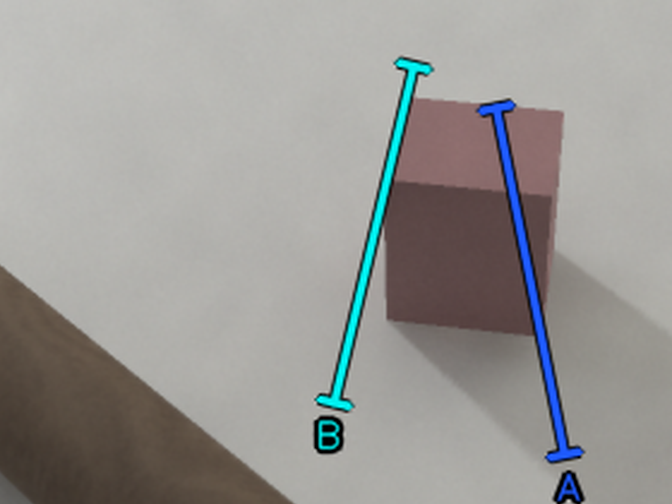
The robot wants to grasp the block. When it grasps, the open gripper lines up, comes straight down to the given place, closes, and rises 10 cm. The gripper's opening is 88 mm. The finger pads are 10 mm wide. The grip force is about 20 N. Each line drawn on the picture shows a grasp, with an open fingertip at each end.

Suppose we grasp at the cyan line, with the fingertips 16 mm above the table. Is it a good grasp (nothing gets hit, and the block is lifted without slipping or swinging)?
Yes.
